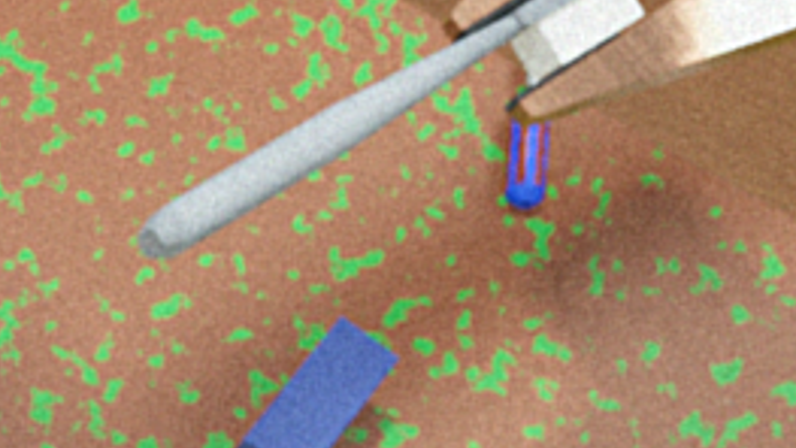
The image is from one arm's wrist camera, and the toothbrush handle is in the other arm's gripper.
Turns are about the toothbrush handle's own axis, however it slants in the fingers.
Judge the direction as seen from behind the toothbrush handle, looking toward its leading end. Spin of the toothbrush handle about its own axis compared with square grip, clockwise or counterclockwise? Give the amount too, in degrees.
Counterclockwise, 9 deg

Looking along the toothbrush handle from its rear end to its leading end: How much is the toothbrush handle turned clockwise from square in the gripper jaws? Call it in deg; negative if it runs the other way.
-9

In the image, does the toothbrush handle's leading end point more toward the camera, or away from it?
Toward

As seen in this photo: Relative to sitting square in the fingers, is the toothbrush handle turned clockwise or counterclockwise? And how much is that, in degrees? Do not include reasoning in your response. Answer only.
Clockwise, 9 deg
